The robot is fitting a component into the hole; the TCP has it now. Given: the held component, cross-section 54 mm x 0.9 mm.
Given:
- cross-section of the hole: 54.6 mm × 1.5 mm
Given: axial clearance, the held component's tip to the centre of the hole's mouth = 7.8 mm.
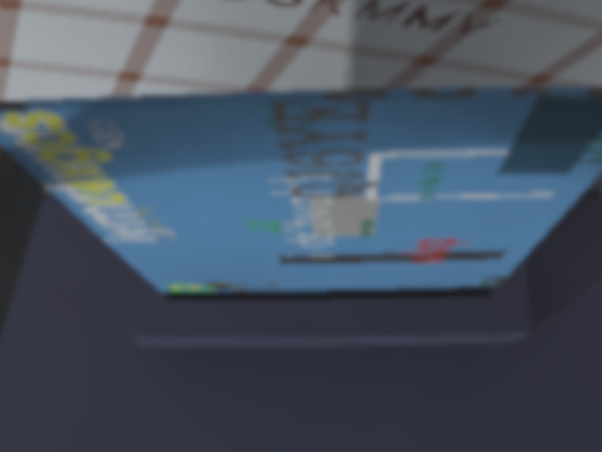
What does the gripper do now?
It's lined up and straight, so push it straight in.
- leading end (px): (329, 286)
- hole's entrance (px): (329, 294)
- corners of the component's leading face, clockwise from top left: (170, 286), (489, 280), (489, 285), (169, 292)
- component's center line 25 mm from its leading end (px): (327, 256)
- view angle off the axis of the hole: 10 degrees
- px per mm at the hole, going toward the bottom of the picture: 5.9
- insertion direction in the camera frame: [0.01, 0.27, 0.96]
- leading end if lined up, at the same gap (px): (329, 286)
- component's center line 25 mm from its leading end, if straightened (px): (332, 253)
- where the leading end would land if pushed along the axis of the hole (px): (329, 295)
